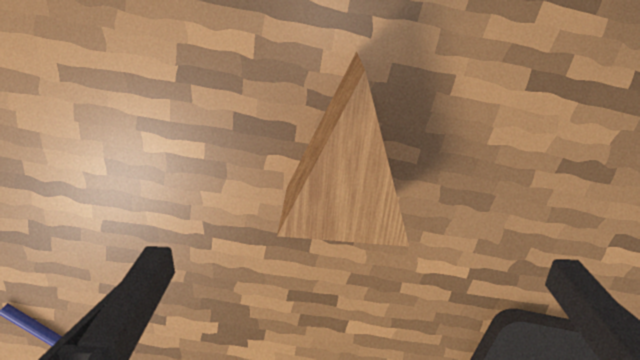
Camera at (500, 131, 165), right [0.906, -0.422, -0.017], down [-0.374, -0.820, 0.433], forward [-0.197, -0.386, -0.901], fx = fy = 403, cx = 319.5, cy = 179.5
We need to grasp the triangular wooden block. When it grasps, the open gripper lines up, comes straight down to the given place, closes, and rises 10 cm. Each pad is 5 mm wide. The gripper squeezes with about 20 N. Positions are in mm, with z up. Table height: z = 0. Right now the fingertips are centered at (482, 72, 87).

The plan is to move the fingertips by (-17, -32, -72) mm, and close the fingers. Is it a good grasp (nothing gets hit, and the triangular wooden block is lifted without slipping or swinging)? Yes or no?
No

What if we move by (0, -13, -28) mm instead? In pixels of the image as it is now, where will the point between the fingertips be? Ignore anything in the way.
(369, 241)

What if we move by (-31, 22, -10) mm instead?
(215, 218)
